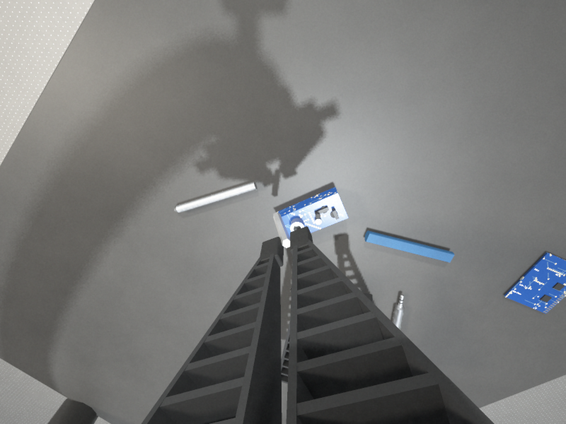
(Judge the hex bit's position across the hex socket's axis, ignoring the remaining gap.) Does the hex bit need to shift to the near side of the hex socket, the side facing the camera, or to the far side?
far
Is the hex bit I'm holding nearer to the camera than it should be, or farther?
It's nearer than it should be.
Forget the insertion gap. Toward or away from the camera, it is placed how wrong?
Too much toward the camera
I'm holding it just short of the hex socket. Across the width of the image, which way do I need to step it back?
To the right.
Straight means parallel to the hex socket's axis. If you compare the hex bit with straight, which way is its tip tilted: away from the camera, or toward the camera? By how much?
Away from the camera, 6.9 degrees
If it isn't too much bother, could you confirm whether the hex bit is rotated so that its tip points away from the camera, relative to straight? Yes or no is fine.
Yes
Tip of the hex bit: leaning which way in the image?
Left
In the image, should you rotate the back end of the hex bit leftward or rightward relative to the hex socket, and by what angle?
Leftward, 11.1°
